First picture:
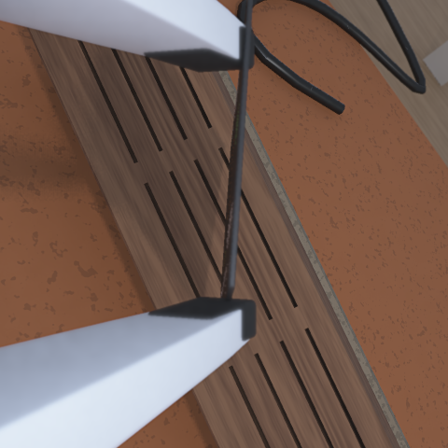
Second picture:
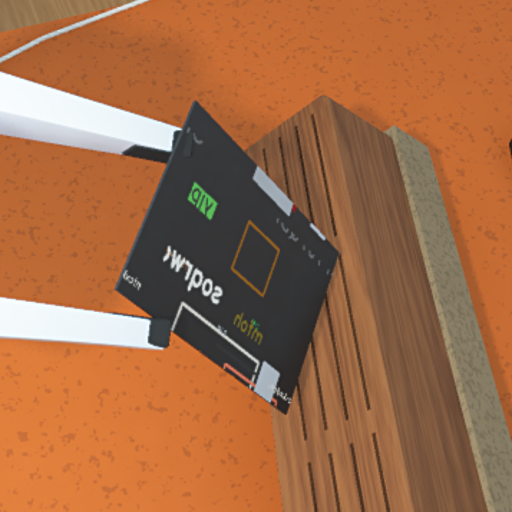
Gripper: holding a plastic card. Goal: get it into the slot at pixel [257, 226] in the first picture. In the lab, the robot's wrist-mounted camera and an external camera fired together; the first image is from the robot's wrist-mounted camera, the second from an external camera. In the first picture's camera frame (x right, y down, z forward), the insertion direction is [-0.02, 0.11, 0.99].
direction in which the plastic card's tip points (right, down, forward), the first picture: [-0.25, 0.24, 0.94]
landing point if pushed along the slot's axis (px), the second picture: [332, 339]
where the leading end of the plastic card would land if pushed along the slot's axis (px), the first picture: [232, 239]

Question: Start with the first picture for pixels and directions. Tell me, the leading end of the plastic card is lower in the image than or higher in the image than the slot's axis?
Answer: lower

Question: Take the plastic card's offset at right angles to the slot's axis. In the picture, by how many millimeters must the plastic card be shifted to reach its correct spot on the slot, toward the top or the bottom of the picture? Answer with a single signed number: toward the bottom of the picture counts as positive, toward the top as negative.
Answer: -4.0 mm

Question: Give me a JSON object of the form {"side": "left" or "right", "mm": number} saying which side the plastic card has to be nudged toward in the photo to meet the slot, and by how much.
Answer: {"side": "right", "mm": 7.5}

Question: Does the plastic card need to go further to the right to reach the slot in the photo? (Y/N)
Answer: Y

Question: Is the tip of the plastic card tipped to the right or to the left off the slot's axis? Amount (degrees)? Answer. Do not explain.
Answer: left, 13 degrees

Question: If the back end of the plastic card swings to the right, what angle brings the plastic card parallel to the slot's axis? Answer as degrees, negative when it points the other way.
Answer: -13
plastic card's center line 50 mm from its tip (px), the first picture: [233, 187]

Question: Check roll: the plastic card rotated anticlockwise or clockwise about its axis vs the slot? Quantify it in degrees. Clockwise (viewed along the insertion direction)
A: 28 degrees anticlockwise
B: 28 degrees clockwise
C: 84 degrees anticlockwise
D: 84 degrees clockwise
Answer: B

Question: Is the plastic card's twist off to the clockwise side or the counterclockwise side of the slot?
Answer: clockwise
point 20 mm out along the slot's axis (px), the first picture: [245, 218]

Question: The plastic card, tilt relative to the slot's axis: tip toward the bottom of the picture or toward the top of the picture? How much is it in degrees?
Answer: down, 8 degrees
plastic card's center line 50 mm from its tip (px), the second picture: [230, 256]
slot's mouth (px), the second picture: [353, 327]
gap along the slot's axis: 9.1 mm
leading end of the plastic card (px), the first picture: [225, 237]
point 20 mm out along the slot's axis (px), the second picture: [309, 307]
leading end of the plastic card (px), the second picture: [313, 330]
